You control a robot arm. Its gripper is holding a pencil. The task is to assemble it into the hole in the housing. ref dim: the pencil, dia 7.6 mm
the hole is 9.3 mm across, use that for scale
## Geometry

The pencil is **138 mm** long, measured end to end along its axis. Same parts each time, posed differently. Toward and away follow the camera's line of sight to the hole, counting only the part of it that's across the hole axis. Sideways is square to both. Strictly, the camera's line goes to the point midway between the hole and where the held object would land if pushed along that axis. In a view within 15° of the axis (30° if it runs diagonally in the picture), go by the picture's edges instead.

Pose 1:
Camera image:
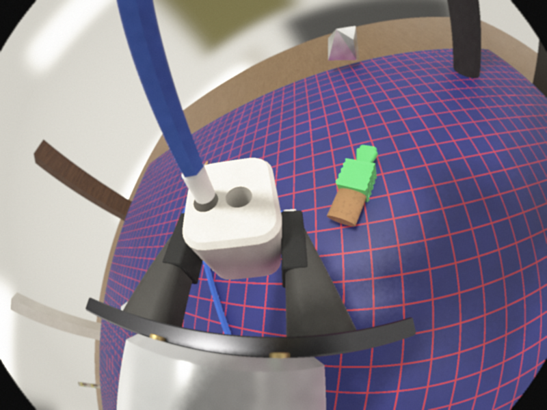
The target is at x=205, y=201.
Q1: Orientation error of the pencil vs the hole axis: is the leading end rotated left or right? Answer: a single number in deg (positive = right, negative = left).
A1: 1

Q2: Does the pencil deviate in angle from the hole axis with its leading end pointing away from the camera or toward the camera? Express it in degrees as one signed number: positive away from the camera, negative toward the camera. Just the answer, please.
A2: 1
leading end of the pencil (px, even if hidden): x=205, y=196
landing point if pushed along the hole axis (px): x=206, y=198
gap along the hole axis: 1 mm

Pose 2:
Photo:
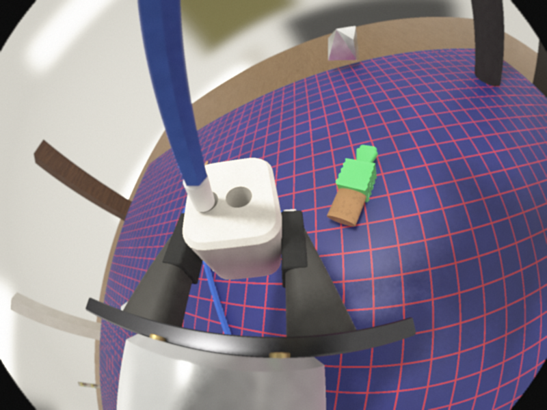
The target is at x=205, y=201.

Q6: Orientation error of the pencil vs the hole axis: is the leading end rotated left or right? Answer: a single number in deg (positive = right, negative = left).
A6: -4

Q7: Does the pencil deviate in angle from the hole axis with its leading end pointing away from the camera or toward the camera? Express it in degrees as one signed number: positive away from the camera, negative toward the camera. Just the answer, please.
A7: 7
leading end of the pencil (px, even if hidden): x=204, y=203
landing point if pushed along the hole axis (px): x=205, y=205
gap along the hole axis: 1 mm

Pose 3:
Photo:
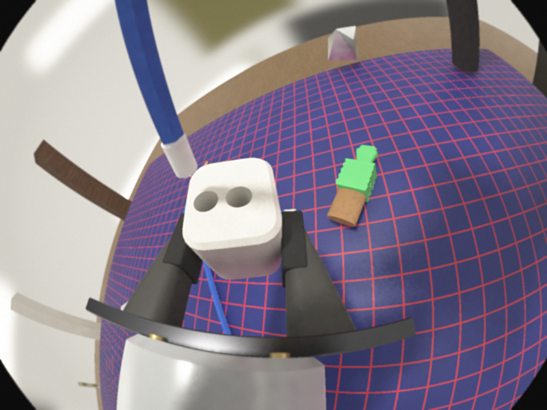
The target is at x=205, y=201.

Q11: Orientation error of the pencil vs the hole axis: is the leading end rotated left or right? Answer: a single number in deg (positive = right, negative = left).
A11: 0

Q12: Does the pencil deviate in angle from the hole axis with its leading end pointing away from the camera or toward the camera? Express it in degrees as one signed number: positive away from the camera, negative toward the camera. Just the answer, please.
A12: 0
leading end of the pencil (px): x=187, y=171
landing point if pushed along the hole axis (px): x=198, y=193
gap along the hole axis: 11 mm

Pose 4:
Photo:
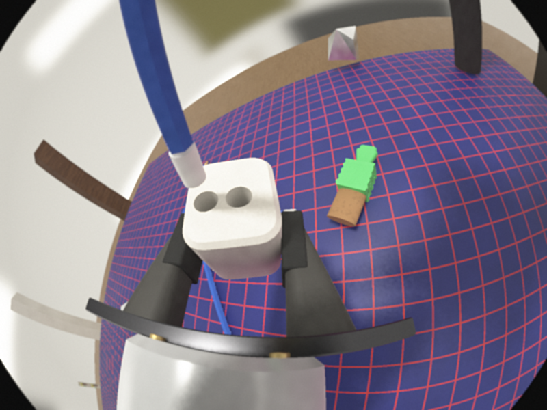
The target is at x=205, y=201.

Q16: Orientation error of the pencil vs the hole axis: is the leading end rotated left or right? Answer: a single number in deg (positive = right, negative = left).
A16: 0

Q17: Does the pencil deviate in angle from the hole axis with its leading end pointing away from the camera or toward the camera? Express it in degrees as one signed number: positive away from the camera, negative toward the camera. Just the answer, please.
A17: 0
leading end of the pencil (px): x=196, y=181
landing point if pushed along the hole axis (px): x=205, y=201
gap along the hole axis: 10 mm

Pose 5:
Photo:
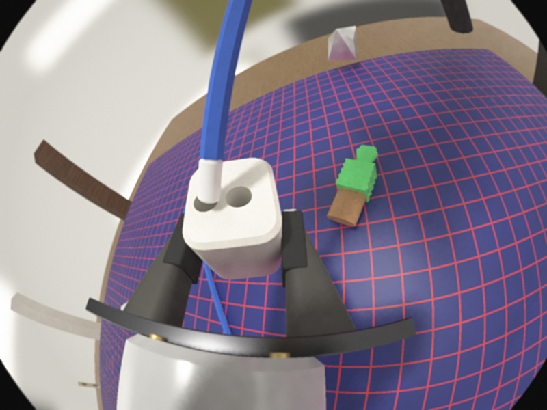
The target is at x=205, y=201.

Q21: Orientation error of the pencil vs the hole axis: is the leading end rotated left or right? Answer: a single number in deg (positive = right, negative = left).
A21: -26

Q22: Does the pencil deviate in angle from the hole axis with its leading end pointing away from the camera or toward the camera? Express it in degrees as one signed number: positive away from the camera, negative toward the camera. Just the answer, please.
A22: -24
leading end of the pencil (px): x=208, y=200
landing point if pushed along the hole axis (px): x=211, y=204
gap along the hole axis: 3 mm

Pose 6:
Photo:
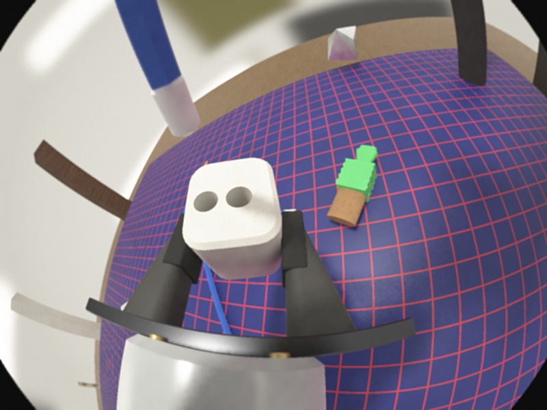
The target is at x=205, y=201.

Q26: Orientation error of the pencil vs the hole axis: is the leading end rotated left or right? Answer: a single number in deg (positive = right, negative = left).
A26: 6

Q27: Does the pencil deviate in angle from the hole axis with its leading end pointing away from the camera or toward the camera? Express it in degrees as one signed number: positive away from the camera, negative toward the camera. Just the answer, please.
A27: 5
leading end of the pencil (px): x=187, y=129
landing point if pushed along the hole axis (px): x=215, y=200
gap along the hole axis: 29 mm

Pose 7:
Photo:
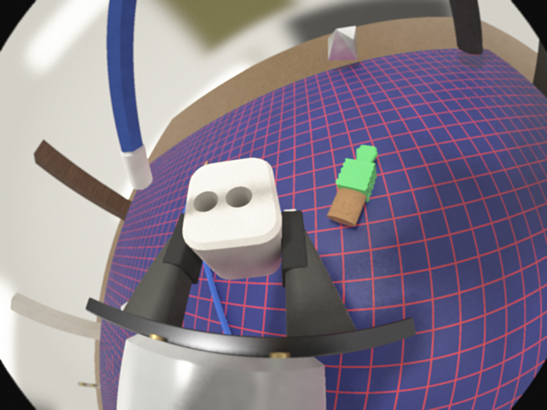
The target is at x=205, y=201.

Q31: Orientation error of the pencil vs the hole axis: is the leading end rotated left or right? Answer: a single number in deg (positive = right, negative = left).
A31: -15
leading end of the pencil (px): x=142, y=184
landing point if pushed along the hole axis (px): x=160, y=208
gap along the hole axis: 14 mm

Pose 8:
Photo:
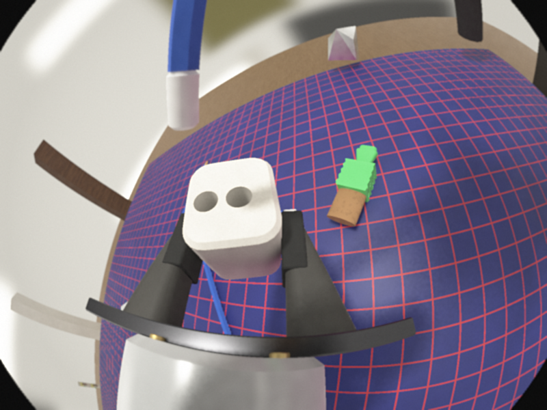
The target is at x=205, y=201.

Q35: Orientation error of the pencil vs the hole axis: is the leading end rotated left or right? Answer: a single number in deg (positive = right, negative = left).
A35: -16

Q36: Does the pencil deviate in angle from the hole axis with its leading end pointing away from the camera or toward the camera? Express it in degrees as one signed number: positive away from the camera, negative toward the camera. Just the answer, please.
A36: -8
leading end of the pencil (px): x=183, y=126
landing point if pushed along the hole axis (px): x=212, y=199
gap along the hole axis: 29 mm
